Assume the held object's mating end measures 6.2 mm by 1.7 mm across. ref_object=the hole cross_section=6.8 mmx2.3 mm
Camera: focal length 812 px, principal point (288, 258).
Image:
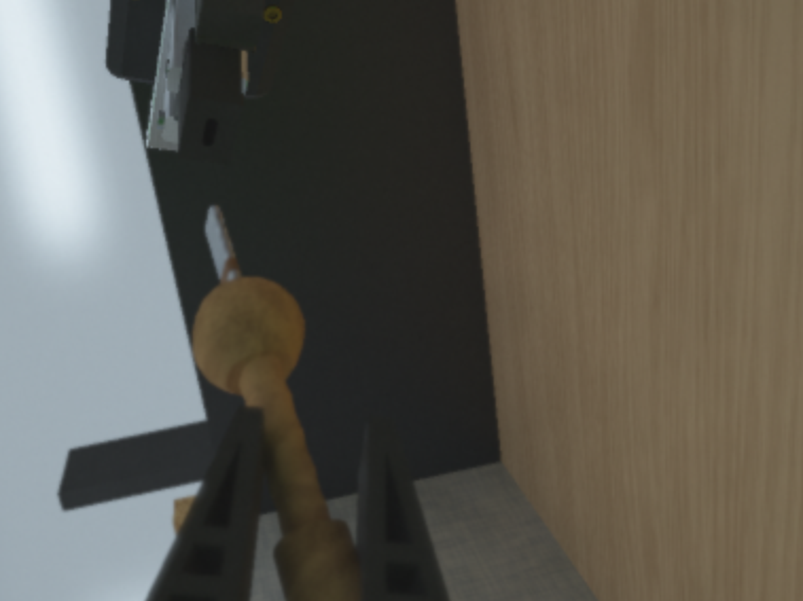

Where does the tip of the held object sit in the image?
(212, 218)
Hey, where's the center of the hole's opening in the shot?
(209, 132)
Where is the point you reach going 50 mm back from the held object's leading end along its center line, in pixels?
(299, 502)
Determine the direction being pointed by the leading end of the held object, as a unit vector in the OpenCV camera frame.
[-0.27, -0.74, 0.62]
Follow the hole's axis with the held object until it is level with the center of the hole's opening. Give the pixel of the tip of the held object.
(211, 113)
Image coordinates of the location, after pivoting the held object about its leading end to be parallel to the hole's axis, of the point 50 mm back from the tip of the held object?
(214, 513)
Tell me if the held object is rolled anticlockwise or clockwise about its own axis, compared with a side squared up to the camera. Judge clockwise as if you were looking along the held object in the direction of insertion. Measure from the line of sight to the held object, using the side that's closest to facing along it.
clockwise
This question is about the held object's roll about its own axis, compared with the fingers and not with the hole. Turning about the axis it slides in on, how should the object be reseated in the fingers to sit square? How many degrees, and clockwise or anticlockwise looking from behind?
13 degrees anticlockwise
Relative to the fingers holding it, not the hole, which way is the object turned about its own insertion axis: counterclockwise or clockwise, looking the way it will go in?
Clockwise
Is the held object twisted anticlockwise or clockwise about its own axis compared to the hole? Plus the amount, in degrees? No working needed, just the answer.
0°
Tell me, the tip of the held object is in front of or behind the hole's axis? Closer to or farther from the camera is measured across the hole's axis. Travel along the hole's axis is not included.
in front
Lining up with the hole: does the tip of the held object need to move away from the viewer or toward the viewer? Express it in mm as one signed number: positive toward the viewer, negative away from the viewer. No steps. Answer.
-4.6
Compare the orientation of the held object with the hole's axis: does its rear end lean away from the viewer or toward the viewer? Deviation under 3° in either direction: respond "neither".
neither
